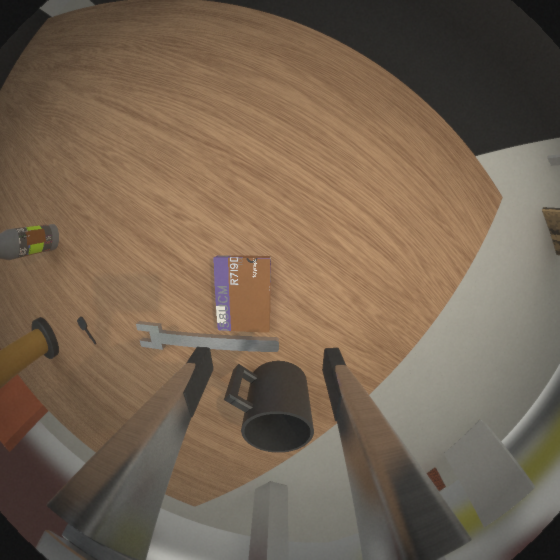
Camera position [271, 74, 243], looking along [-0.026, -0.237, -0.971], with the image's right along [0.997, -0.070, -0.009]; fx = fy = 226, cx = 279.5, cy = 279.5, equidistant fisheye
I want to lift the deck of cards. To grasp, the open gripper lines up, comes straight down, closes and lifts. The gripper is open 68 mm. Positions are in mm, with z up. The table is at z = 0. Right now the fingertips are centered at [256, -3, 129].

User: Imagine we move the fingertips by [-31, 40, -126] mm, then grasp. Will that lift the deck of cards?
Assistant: Yes

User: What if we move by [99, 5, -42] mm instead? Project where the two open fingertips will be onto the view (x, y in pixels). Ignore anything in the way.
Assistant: [353, 315] and [424, 310]

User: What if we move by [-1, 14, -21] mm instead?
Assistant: [215, 325] and [316, 325]
